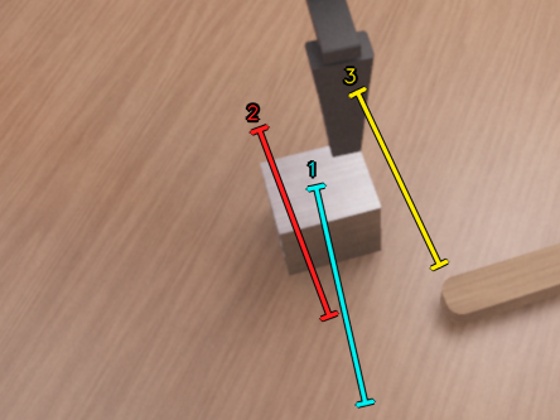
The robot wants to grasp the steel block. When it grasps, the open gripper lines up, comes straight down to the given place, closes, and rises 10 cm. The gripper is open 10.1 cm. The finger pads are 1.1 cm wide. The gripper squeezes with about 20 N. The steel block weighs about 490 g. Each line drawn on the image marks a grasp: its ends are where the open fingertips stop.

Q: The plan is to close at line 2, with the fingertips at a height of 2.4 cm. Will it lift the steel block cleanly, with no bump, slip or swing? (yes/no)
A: yes
